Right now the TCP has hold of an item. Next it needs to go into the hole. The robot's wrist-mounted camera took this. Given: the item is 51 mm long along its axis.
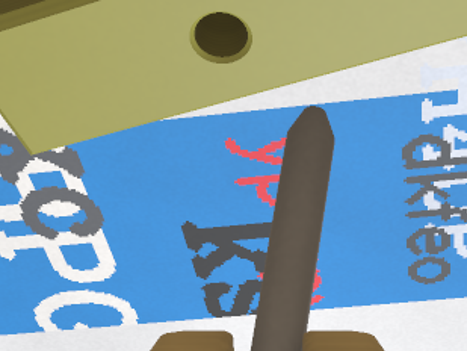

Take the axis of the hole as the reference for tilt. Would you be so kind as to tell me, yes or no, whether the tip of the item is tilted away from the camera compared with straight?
No

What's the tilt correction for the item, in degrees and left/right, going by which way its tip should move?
8° left

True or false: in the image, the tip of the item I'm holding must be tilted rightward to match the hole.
False

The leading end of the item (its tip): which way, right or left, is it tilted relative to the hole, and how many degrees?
Right, 8°

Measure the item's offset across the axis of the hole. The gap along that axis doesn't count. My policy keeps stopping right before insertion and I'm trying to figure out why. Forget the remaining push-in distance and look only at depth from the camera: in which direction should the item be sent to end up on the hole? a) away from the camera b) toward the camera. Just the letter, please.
b

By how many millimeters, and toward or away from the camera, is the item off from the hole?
6.4 mm away from the camera.

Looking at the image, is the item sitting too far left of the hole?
No

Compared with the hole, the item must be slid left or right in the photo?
Left
